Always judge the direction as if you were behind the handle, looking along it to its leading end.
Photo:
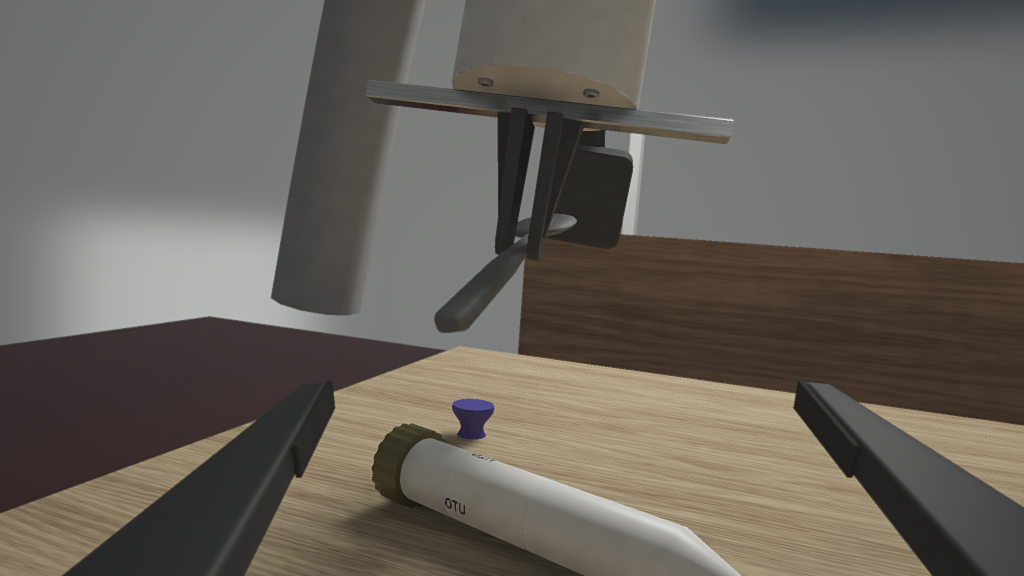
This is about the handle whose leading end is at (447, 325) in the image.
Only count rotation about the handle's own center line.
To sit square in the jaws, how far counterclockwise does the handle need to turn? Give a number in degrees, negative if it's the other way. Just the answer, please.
13
